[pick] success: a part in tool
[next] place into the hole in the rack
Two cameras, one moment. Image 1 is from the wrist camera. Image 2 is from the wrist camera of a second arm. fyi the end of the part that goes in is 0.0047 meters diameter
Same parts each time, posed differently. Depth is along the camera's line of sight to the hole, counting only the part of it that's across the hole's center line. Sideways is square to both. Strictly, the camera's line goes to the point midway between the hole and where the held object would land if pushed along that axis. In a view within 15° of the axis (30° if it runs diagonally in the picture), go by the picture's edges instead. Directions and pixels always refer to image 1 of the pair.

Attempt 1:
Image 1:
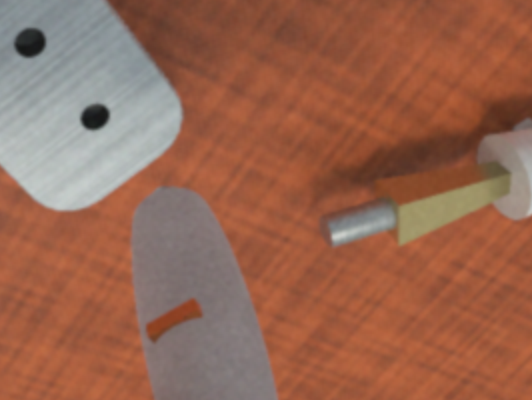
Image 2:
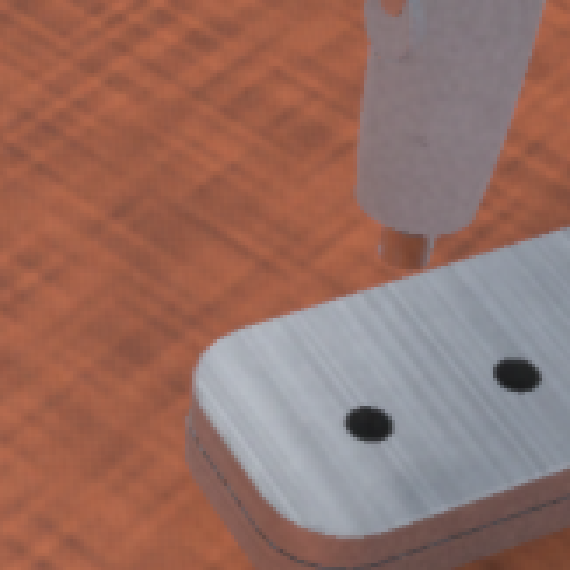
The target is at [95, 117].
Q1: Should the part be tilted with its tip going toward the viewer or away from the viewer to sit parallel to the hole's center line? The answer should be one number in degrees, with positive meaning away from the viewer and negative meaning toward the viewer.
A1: -5
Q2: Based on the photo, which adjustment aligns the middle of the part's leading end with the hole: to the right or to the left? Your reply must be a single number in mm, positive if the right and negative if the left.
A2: -3.6
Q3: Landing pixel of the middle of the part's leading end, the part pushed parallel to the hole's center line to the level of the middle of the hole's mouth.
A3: [120, 116]
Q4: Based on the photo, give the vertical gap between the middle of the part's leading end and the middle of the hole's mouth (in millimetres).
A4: 24.7

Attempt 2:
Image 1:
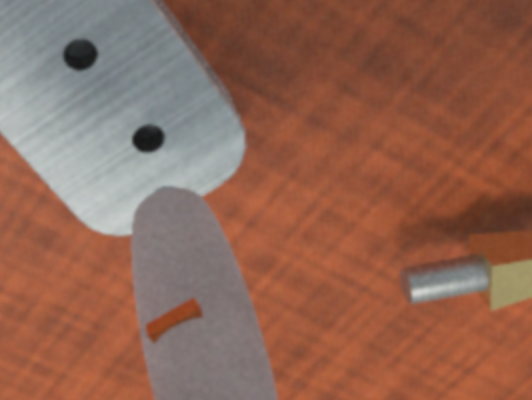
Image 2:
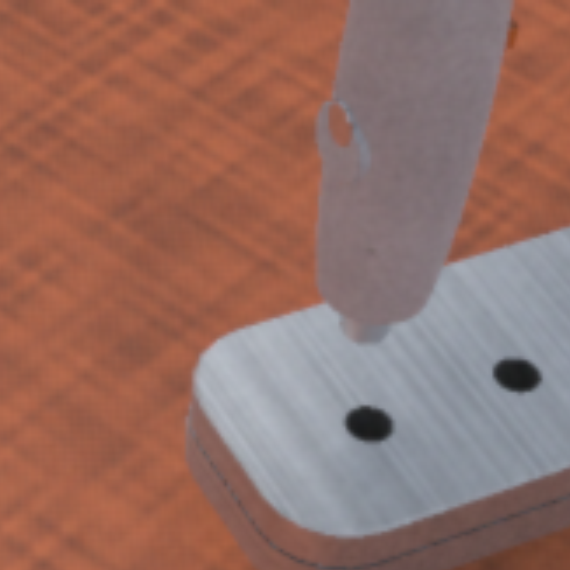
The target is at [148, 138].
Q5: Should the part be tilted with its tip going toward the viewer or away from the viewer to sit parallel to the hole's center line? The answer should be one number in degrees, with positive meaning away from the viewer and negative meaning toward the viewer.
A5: 0
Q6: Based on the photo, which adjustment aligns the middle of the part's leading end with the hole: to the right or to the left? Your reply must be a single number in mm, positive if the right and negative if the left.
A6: -0.4
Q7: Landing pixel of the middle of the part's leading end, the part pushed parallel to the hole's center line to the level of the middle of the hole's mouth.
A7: [154, 152]
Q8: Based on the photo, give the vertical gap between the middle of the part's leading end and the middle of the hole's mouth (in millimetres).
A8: 13.0

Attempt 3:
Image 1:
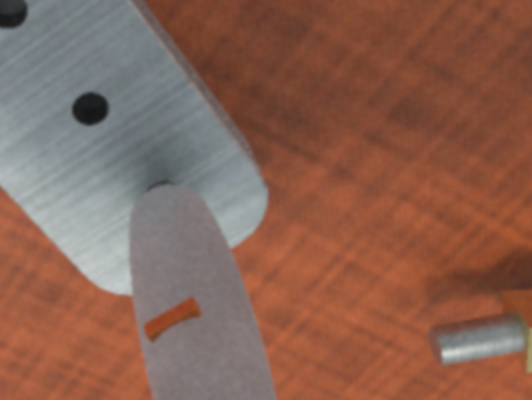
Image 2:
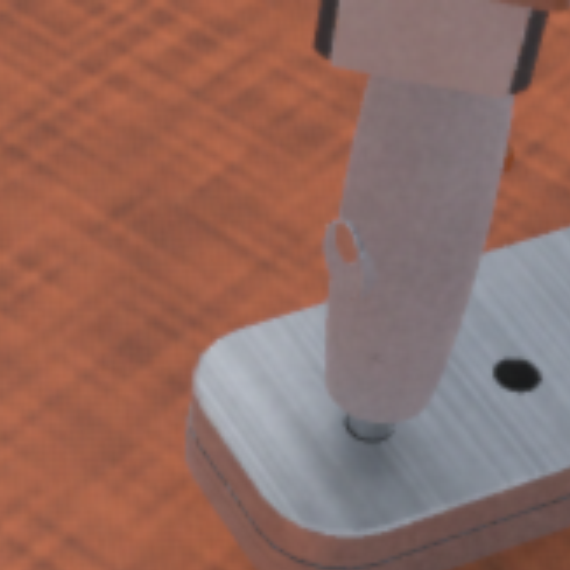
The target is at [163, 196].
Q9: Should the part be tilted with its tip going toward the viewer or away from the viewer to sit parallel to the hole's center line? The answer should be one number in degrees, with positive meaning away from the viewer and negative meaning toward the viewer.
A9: 0
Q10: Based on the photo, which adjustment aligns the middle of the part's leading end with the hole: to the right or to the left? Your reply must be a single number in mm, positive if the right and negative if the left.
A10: 0.0
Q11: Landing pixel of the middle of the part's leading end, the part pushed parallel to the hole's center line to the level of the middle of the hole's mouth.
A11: [163, 195]
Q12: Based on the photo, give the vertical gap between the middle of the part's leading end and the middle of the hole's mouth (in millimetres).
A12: 0.2

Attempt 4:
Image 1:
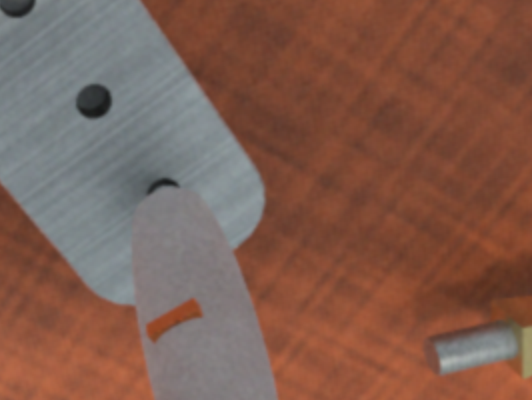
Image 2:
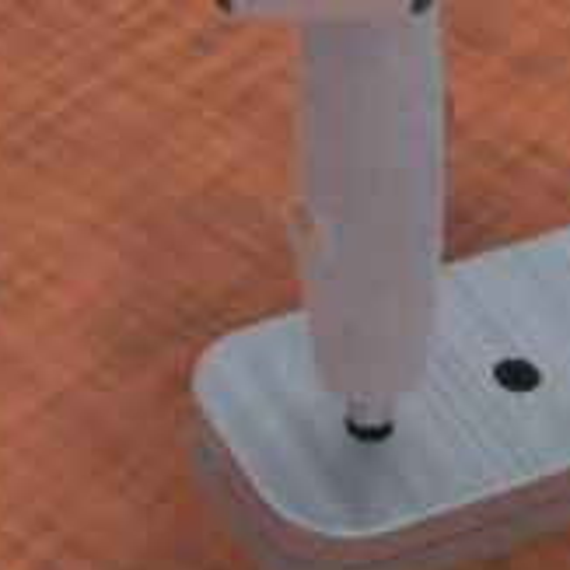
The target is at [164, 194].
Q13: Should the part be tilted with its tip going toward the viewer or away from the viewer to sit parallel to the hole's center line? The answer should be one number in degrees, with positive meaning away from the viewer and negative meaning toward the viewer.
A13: 6
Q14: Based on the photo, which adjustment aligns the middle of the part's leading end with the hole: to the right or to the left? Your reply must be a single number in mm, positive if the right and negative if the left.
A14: 0.0
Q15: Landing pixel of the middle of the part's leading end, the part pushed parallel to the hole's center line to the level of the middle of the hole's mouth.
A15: [163, 194]
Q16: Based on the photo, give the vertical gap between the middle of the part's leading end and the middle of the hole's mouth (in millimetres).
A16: 1.6

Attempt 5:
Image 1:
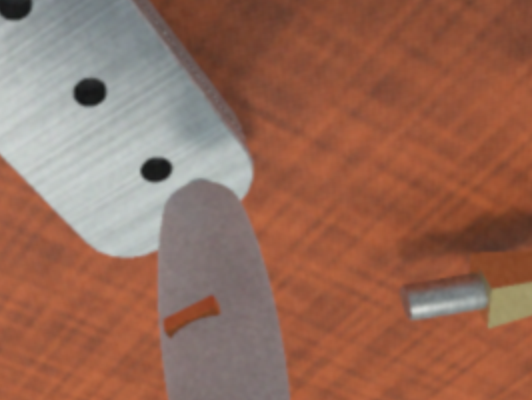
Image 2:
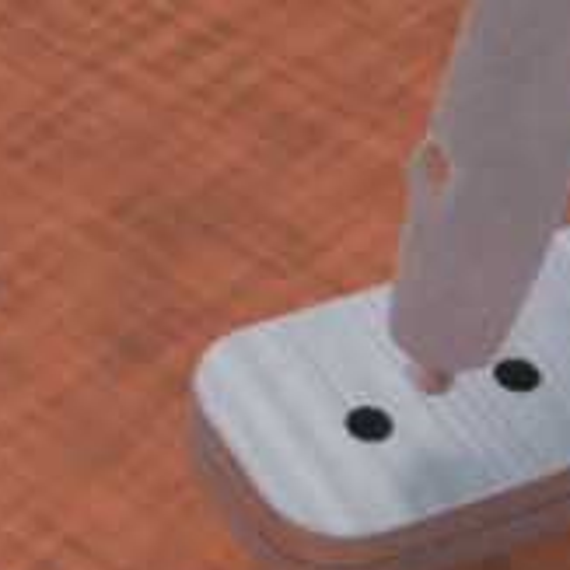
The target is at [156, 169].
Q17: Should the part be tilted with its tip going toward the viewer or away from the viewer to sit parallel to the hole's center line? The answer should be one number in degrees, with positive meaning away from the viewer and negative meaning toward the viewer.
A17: -5
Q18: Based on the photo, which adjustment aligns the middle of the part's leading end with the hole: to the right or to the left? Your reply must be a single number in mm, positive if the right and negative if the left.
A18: -5.3
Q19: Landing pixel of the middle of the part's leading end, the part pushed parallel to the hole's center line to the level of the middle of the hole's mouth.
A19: [187, 145]
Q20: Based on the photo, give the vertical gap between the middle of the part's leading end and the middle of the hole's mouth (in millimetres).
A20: 11.2
